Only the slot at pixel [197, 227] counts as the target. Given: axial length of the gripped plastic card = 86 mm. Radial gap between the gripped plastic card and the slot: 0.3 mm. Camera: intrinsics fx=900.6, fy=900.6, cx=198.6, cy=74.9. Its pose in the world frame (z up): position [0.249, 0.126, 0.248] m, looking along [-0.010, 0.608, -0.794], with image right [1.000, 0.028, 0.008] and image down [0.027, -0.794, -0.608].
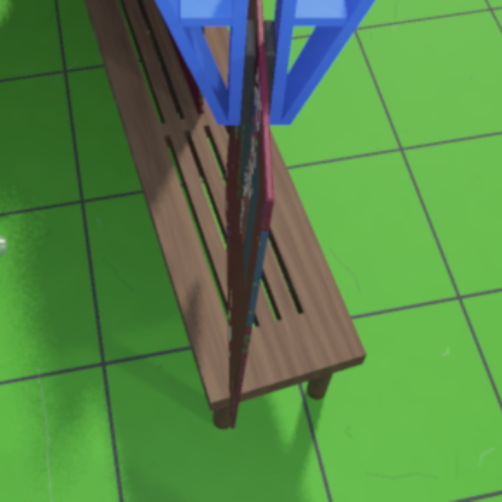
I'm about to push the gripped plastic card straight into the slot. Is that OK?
Not yet. Roll the gripped plastic card 17.1° anticlockwise, as seen from its back end. Shift the gripped plastic card 7.6 mm to the left and 24.0 mm away from the viewer. Then guide it straight in.
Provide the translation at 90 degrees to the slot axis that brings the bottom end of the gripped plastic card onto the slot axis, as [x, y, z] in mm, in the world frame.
[-7.1, 24.2, 0.0]
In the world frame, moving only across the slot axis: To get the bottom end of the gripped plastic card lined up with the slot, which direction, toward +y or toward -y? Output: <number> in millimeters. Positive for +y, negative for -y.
24.2
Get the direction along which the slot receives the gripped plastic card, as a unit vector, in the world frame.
[0.00, 0.00, -1.00]
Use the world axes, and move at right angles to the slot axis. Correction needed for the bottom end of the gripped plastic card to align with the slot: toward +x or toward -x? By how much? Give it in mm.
7.1 mm -x
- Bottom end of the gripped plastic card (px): (229, 294)
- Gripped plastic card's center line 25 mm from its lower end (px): (235, 237)
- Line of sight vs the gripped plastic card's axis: 24.2°
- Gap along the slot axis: 16.9 mm
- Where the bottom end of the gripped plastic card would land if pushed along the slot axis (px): (226, 325)
